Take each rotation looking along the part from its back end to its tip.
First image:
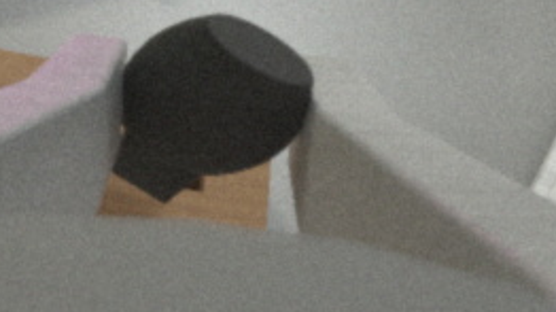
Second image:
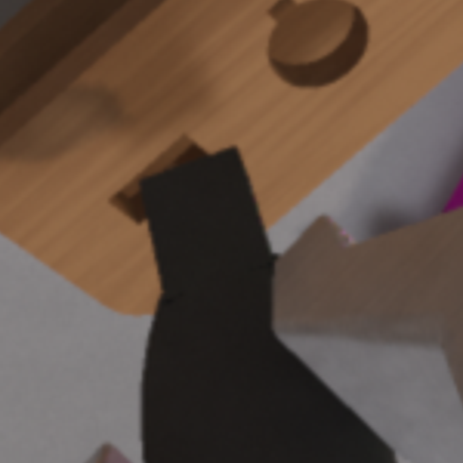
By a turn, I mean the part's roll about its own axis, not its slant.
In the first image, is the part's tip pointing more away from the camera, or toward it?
away
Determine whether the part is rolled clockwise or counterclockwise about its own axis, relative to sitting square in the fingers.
clockwise
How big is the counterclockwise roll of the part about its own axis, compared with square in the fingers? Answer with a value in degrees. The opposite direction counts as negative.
-23
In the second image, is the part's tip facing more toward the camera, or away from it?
away
